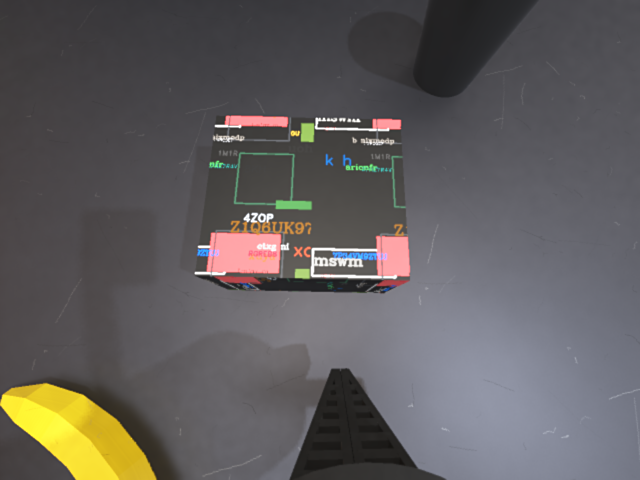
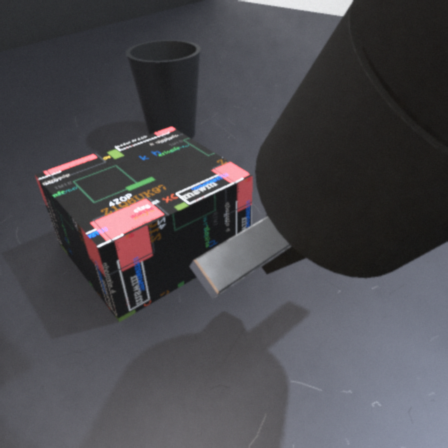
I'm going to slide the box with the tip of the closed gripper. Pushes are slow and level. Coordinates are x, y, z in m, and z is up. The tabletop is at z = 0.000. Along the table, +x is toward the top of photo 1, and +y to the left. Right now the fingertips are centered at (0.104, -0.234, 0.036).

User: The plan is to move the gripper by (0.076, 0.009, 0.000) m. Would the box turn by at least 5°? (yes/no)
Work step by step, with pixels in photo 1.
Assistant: The push goes from (340, 378) to (320, 221).
In photo 1, it goes mostly up.
The center of mass is at (307, 212). Projected to the push's height, it's at (306, 205).
The push's line passes right of the center of mass.
Pushing up, right of the center of mass, turns it counterclockwise.
Answer: yes
